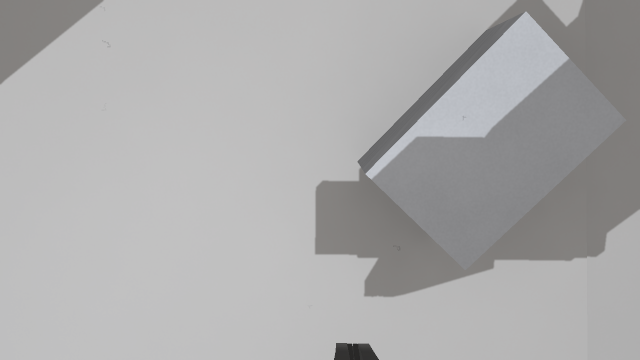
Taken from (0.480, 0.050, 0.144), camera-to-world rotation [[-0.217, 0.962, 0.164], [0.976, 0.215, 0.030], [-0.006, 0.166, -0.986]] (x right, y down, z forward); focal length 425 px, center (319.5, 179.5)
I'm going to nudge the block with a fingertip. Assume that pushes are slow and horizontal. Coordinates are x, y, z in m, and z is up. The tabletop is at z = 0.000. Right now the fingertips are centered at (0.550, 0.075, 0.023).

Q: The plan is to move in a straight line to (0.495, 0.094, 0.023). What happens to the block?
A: It slides along with almost no turn.
